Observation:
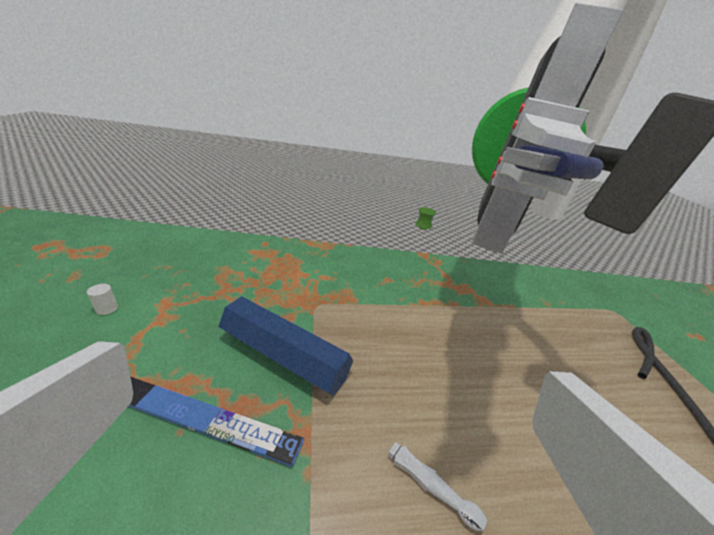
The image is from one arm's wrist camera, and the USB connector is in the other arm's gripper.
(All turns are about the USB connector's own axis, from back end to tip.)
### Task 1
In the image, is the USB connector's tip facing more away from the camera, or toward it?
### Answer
toward
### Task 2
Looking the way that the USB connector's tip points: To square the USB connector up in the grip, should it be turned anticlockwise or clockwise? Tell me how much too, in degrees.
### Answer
4.3° anticlockwise
